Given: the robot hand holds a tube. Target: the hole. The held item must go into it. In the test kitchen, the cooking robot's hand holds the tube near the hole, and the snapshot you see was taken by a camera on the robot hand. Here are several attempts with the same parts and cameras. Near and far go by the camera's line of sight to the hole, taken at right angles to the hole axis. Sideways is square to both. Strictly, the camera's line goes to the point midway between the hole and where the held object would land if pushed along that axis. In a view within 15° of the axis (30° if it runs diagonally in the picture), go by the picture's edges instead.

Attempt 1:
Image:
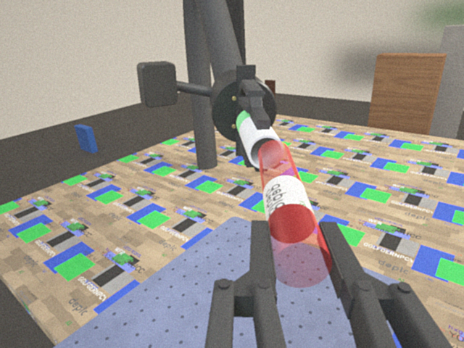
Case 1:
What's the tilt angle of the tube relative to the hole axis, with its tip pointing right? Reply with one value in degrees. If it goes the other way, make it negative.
+6
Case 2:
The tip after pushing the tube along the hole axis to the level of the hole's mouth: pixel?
(271, 150)
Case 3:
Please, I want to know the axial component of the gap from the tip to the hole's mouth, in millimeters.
11 mm

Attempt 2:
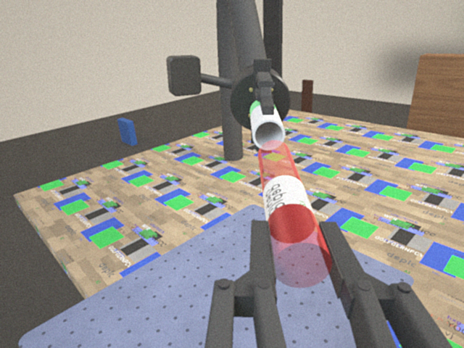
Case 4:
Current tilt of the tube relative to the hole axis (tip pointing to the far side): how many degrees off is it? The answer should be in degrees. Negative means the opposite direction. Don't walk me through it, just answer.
0
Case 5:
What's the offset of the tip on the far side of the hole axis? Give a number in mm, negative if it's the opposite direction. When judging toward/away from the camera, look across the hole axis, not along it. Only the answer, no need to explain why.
0
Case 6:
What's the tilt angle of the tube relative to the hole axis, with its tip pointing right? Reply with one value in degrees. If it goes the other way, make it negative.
0
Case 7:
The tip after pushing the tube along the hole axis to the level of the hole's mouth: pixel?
(268, 135)
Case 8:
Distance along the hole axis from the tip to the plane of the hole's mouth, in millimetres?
Hard to tell at this size: probably 34 to 65 mm. A closer look would help.

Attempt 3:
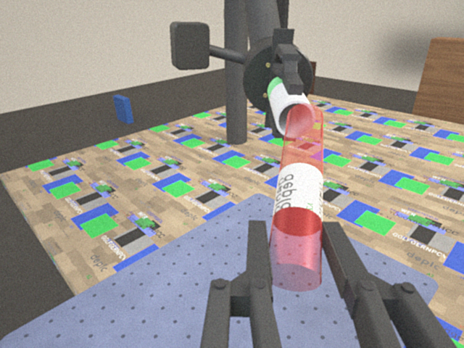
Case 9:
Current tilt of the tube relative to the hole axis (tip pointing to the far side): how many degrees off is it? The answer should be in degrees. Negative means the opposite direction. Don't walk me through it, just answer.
-9
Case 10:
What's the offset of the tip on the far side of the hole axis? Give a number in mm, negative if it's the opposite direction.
-3
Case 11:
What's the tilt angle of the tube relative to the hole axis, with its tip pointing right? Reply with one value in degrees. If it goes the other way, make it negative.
+17
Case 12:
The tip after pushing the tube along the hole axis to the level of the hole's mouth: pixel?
(302, 112)
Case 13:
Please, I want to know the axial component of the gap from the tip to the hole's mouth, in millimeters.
12 mm

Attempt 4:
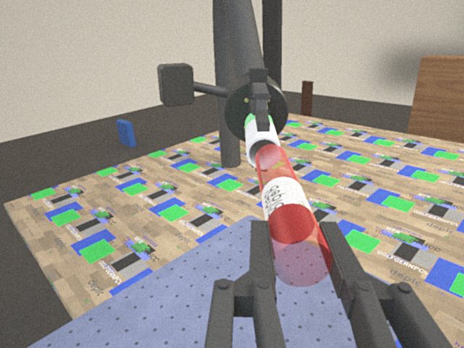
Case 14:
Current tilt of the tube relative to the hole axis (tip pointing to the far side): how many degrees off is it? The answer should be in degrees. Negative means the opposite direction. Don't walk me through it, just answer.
+2
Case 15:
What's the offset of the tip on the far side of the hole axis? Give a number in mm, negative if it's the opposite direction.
-2
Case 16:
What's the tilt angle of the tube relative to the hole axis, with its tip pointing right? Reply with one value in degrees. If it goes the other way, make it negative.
-2
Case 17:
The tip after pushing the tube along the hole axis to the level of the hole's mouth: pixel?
(268, 150)
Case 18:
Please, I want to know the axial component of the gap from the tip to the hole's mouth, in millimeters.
20 mm

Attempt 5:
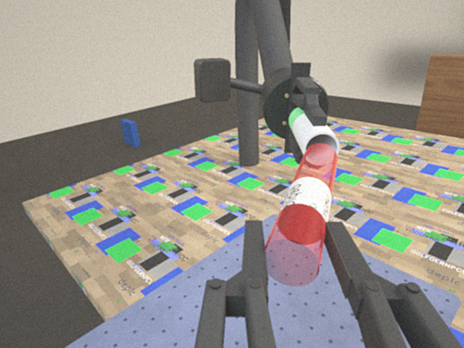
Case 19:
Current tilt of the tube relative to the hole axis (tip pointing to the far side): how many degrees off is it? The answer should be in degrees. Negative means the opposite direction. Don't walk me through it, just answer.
+11
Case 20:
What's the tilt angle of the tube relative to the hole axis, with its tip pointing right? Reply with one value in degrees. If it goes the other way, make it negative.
+15
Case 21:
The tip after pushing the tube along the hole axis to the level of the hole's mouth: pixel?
(314, 148)
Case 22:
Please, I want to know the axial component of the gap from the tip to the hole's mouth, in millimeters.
20 mm

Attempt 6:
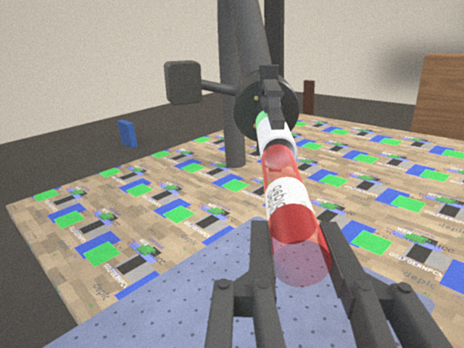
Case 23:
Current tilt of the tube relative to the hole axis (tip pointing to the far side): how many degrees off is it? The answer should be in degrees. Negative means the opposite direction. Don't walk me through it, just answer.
+3
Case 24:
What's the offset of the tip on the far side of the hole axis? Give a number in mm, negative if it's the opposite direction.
+1
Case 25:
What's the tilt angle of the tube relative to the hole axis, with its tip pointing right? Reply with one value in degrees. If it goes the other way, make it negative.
+1
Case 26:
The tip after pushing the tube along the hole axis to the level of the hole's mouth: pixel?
(276, 154)
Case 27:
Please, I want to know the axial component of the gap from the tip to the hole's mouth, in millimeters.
9 mm

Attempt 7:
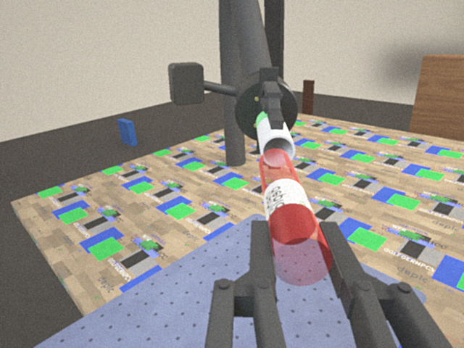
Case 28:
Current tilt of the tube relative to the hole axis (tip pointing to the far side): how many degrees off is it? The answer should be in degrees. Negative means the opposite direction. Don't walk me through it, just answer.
+4
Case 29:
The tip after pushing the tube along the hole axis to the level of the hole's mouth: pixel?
(271, 151)
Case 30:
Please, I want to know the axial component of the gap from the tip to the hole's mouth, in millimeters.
25 mm

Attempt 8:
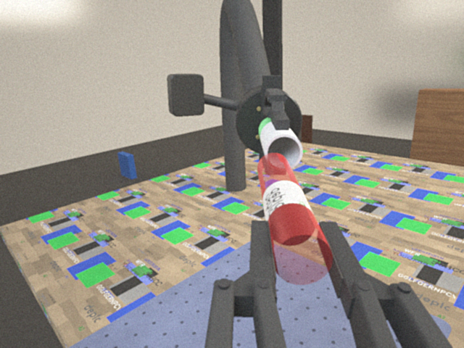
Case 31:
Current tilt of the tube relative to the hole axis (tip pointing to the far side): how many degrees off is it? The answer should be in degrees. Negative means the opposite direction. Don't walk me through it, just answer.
0
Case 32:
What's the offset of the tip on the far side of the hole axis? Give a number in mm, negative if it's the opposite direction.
+8
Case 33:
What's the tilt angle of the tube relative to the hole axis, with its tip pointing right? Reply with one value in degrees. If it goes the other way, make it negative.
0
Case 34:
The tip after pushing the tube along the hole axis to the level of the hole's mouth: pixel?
(272, 167)
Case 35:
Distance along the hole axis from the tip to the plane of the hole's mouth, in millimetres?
Hard to tell at this size: probably 0 to 15 mm. A closer look would help.
